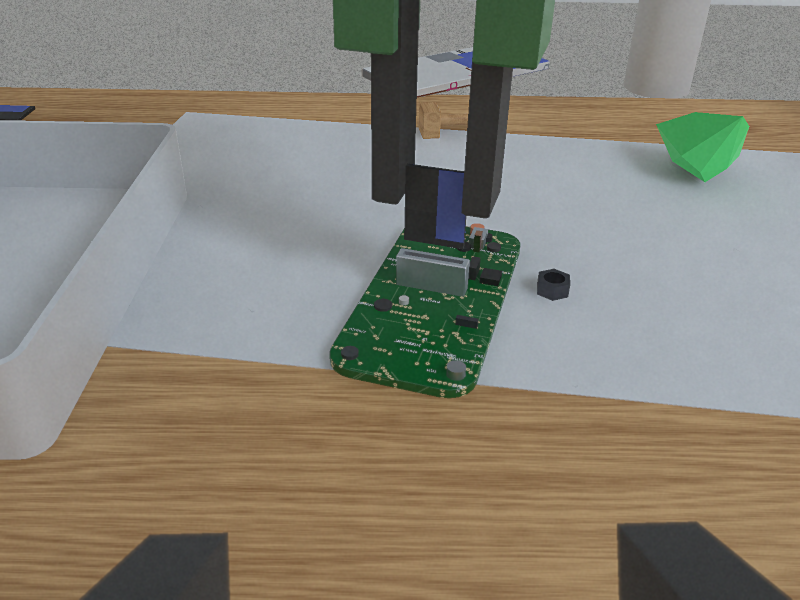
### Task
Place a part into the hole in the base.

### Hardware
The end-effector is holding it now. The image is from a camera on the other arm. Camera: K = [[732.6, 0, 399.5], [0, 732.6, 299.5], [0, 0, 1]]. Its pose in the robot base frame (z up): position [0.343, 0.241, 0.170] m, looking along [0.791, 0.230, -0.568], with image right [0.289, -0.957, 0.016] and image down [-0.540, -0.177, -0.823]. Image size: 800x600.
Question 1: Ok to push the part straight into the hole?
Yes. It's lined up and straight, so guide it straight in.

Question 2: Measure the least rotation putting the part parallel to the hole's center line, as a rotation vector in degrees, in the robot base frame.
[0, 0, 0]

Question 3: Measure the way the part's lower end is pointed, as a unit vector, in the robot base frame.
[0.00, 0.00, -1.00]

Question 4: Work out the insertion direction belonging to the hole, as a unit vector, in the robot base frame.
[0.00, 0.00, -1.00]

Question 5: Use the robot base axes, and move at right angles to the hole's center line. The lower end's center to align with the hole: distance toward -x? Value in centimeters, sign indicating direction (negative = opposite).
0.00

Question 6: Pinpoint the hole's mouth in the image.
[433, 257]

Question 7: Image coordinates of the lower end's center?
[433, 243]

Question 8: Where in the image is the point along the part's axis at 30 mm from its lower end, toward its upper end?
[437, 173]

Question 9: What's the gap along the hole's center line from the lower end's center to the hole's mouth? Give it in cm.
0.65 cm

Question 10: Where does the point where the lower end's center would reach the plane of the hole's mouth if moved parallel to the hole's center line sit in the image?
[433, 257]

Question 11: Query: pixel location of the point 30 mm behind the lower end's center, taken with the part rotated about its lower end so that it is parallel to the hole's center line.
[437, 173]

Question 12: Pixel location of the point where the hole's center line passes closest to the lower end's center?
[433, 243]
